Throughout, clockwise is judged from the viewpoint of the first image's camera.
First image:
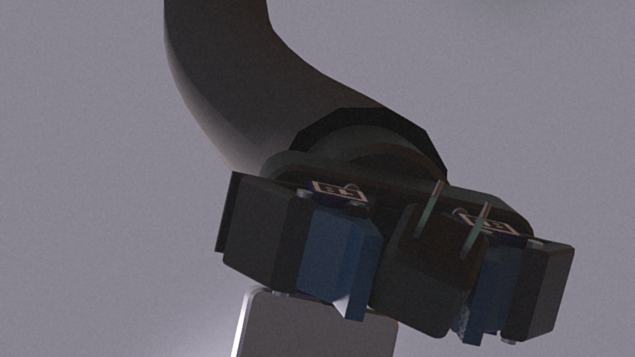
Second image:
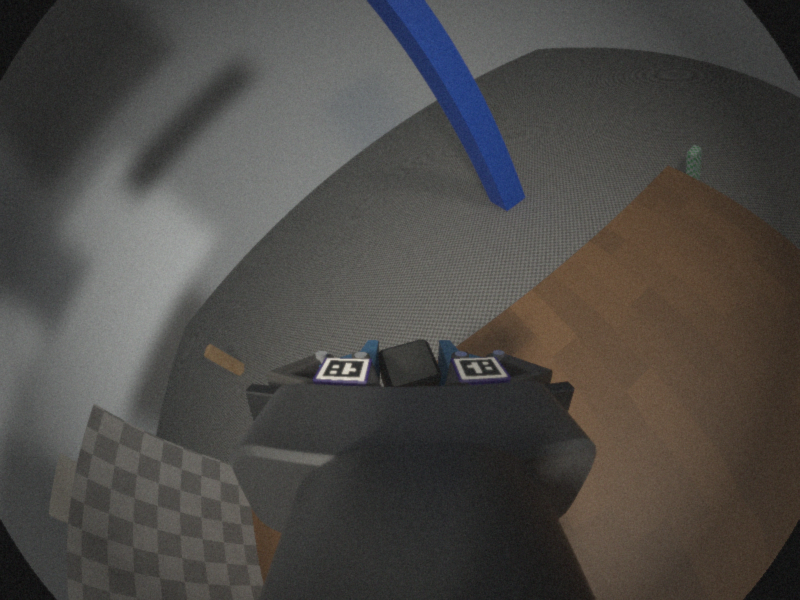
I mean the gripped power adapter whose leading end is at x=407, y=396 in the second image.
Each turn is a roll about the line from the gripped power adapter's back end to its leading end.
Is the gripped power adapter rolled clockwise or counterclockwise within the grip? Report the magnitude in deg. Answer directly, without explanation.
17 deg clockwise
